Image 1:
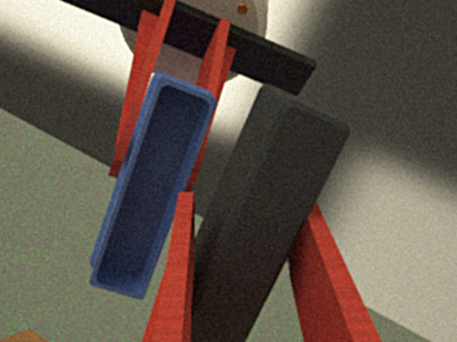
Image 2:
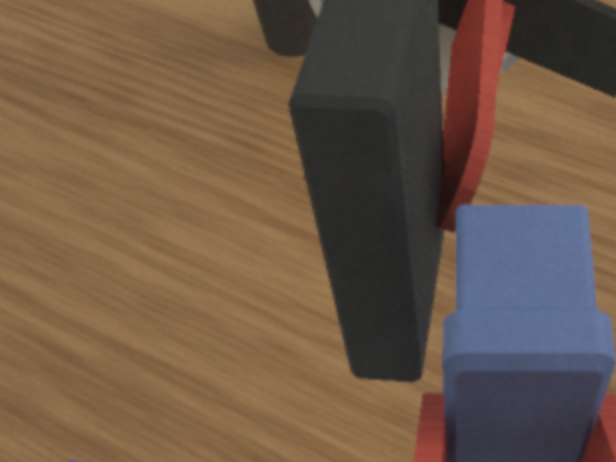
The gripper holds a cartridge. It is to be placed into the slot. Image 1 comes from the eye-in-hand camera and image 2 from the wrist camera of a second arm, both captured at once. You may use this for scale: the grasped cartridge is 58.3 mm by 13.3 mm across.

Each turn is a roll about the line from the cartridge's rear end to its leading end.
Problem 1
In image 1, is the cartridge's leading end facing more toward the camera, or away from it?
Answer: Away
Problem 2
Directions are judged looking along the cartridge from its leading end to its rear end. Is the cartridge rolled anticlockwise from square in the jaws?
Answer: Yes
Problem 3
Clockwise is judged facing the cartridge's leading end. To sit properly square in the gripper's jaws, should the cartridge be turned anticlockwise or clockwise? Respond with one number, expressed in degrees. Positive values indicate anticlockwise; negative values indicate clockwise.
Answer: -22
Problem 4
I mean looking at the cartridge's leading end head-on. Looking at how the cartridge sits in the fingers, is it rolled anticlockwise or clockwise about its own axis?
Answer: Anticlockwise
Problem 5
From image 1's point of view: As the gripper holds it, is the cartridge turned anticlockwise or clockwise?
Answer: Clockwise
